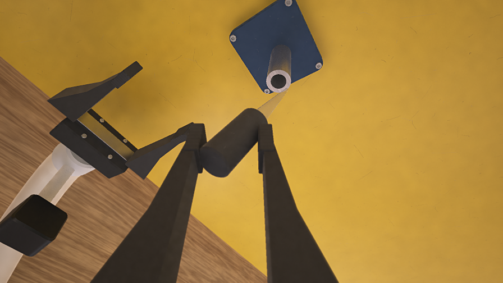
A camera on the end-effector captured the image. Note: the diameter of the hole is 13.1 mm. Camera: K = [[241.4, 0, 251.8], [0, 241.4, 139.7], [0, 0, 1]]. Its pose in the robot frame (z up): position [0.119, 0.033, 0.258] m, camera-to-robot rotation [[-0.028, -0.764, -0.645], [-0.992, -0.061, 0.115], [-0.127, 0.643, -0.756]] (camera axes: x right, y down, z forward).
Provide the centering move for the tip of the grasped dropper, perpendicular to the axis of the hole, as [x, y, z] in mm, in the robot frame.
[0.2, 7.4, 0.0]

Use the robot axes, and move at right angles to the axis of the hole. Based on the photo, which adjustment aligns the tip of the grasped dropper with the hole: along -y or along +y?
+y

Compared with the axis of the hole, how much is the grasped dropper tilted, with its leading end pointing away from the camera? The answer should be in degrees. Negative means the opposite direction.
3

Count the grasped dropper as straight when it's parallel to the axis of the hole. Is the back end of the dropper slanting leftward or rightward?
It slants leftward.

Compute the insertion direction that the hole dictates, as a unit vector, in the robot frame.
[0.00, 0.00, -1.00]

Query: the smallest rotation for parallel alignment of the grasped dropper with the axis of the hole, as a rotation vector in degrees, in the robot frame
[22, -3, 0]
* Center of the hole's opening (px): [278, 81]
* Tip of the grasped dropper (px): [287, 89]
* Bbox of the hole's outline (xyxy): [270, 74, 286, 88]
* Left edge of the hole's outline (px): [270, 81]
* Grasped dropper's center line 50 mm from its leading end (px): [257, 118]
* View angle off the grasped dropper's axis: 32°
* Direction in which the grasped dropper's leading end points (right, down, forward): [0.49, -0.53, 0.69]
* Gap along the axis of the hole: 12.1 mm
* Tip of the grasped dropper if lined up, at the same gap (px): [277, 88]
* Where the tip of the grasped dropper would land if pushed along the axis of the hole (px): [287, 82]
